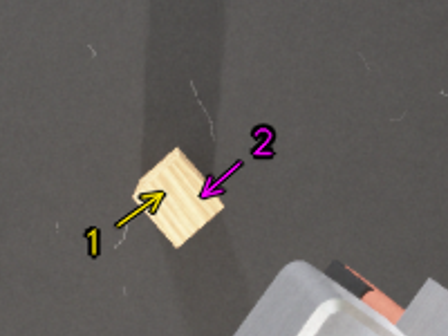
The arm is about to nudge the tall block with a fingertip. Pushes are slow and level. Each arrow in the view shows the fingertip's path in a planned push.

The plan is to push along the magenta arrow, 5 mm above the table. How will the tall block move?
It slides, and turns clockwise by about 30° (seen from above).
